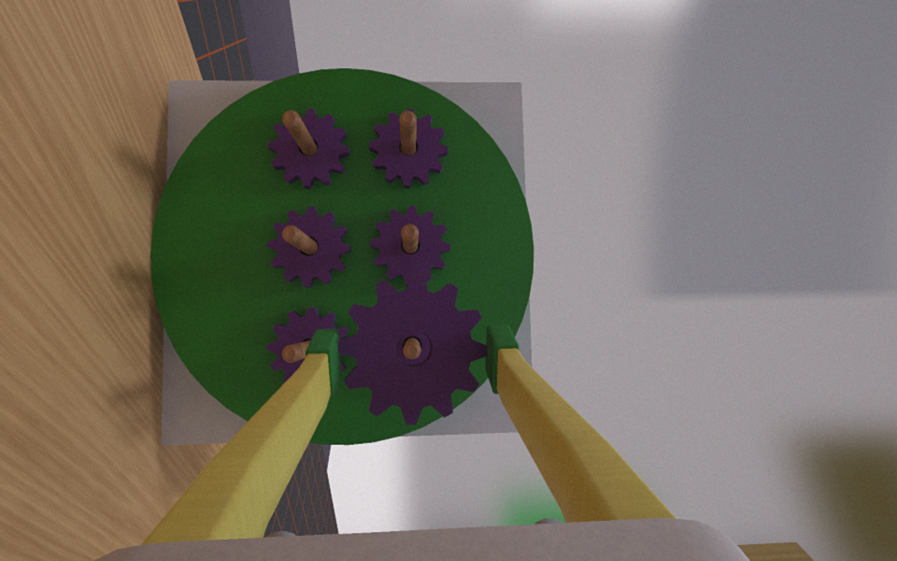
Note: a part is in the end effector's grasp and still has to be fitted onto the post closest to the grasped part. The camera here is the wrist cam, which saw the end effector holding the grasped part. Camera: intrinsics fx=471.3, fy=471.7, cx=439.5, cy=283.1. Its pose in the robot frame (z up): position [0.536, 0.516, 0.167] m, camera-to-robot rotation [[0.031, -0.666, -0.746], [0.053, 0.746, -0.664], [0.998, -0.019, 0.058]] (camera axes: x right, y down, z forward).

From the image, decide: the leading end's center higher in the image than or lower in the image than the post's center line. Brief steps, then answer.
Leading end at [412, 346], post at [412, 350]
Gap along the axis ≈ 83.2 mm
Pushed straight on, it lands at [413, 337]
Its miss has a component of 13.2 px up in the image
Scale that way ≈ 1.93 px/mm
Offset = 13.2 / 1.93 = 6.8 mm
Answer: Higher
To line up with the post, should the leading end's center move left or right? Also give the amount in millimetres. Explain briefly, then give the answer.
Leading end at [412, 346], post at [412, 350]
Gap along the axis ≈ 83.2 mm
Pushed straight on, it lands at [413, 337]
Its miss has a component of 0.9 px right
Scale that way ≈ 1.92 px/mm
Offset = 0.9 / 1.92 = 0.5 mm
Answer: Left, 0.5 mm
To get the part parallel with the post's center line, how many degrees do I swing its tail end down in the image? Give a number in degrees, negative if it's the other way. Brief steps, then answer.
Leading end at [412, 346]
10 mm back along its center line: [415, 349]
If it were straight, that would be at [412, 348]
The difference has a component of 0.6 px down in the image
At about 3.1 px/mm, that's 0.6 / 3.1 = 0.2 mm
Its tail end leans asin(0.2 / 10) = 1° that way, so its leading end points up in the image
Answer: -1
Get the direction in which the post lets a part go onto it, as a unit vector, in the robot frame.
[-0.79, -0.61, 0.00]
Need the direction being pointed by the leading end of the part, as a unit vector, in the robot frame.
[-0.78, -0.62, -0.07]
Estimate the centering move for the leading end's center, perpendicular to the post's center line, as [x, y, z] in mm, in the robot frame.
[-4.1, 5.4, -0.6]
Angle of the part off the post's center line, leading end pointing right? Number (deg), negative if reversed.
-4
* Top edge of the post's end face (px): [412, 345]
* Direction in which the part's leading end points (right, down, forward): [-0.13, 0.06, 0.99]
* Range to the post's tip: 24.8 cm
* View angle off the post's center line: 4°
